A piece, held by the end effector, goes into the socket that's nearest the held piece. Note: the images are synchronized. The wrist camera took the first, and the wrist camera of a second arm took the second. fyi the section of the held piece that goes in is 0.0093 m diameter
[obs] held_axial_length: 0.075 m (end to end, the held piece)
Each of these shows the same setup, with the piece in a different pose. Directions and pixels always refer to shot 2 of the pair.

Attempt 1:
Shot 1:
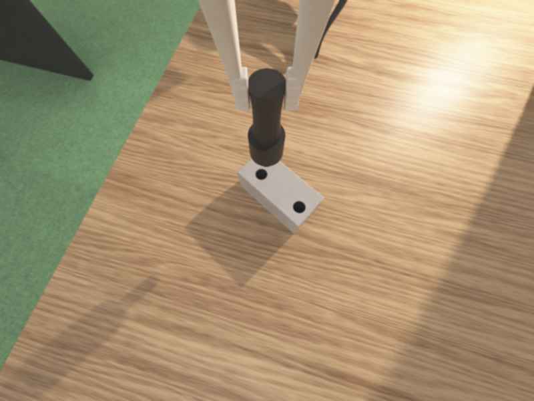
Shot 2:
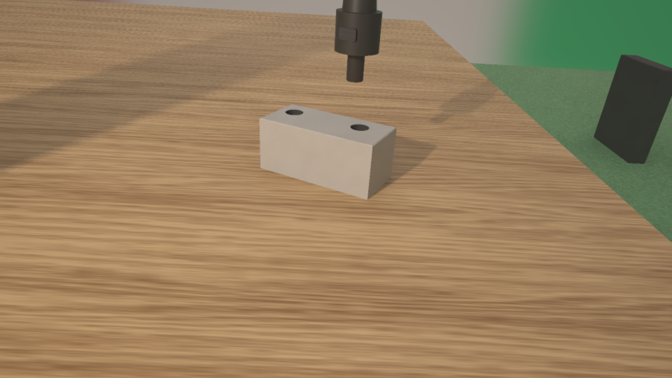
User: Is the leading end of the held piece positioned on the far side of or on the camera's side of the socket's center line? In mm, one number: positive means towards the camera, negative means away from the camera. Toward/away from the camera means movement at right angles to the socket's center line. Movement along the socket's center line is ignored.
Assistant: -0.5

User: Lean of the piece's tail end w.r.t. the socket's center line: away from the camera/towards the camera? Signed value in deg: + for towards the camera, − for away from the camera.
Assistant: 0
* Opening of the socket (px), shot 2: [359, 127]

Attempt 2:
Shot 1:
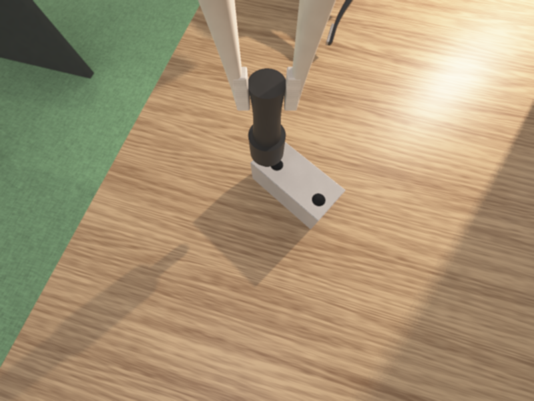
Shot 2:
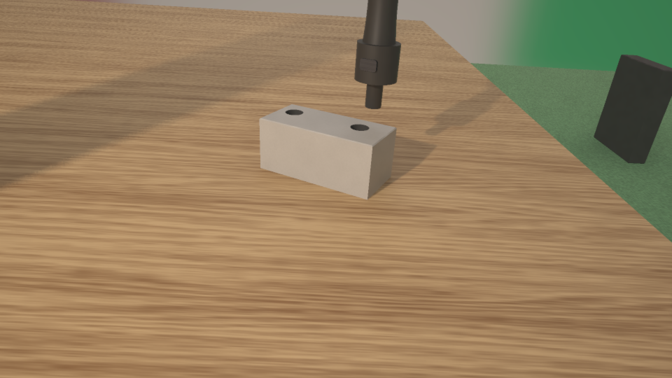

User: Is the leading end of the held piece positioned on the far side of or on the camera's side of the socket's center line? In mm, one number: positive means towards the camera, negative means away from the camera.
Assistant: -5.8

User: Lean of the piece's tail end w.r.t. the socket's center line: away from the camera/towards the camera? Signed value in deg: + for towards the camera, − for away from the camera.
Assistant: 0
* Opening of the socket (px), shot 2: [359, 127]

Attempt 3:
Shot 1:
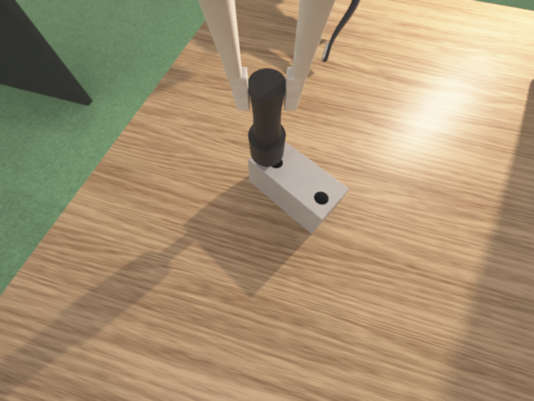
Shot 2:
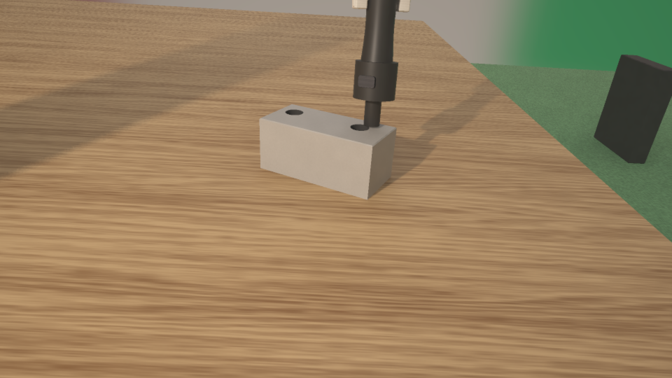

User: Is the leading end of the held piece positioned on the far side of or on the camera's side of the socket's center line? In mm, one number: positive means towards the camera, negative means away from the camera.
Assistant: -2.7

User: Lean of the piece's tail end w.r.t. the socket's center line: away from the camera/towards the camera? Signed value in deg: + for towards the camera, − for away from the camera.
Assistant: -8
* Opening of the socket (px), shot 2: [359, 127]

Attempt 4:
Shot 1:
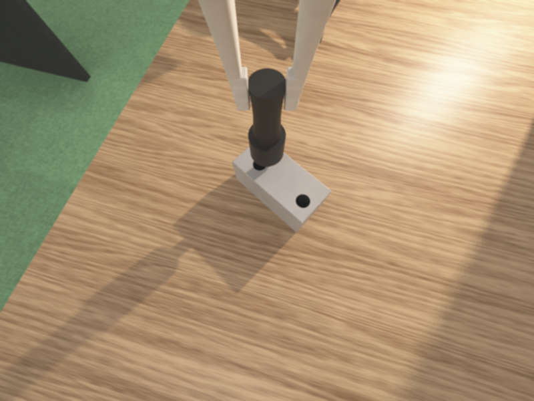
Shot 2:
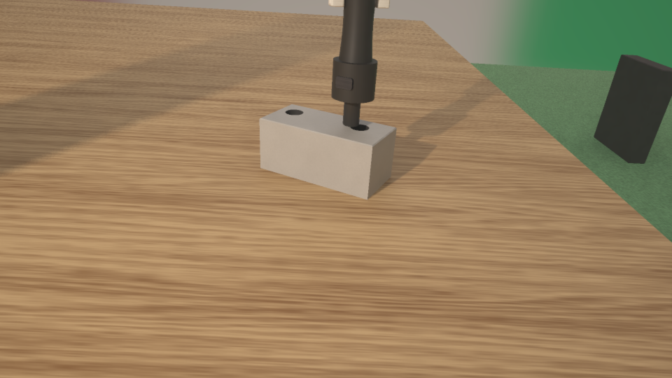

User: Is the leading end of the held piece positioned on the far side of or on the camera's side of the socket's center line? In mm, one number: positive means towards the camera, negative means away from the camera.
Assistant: 2.5

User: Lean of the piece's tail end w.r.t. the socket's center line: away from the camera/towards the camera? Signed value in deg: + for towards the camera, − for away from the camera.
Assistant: -1
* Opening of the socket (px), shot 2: [359, 127]

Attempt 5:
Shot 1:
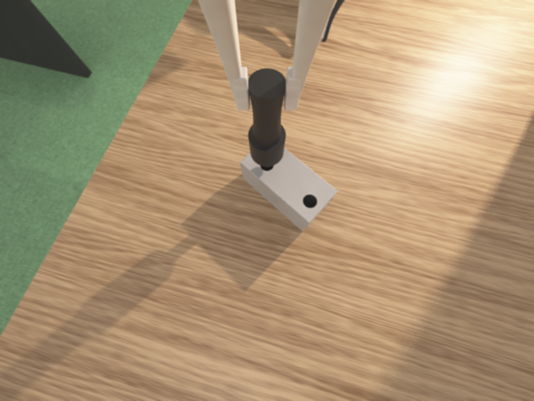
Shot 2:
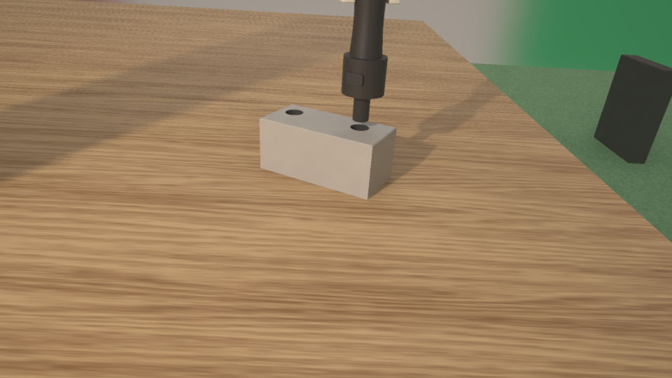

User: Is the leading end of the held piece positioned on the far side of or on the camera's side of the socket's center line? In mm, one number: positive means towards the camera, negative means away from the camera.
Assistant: 0.0

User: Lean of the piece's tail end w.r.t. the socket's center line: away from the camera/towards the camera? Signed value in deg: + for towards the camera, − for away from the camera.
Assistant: 0
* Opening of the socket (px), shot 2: [359, 127]

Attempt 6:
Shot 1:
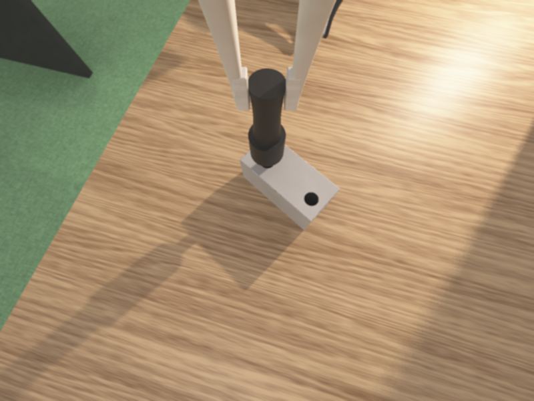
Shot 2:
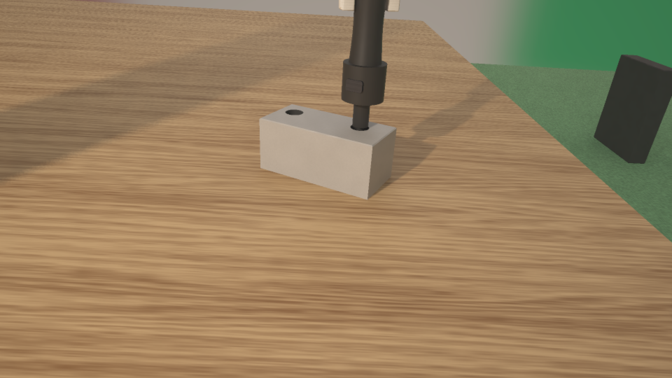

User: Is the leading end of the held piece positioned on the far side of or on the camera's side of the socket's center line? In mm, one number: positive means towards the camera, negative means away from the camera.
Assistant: -0.5

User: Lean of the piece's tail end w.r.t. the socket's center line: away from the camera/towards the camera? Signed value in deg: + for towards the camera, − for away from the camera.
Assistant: 0
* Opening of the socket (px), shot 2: [359, 127]
